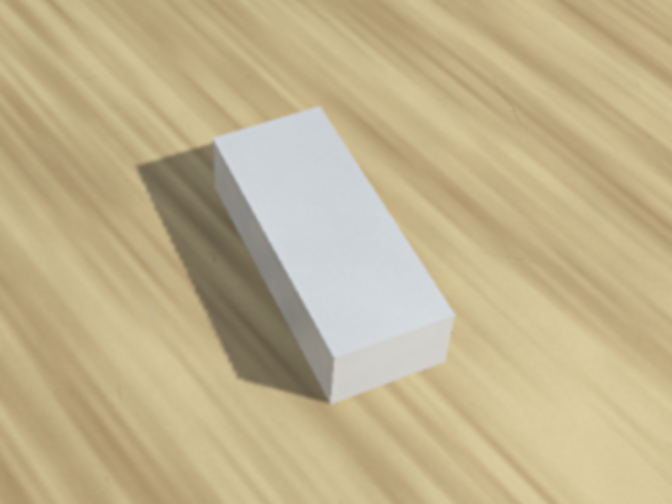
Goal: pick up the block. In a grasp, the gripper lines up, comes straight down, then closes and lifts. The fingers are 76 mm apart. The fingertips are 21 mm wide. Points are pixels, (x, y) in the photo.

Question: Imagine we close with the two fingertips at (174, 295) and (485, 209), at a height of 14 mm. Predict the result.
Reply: It's held firmly, and lifts cleanly.
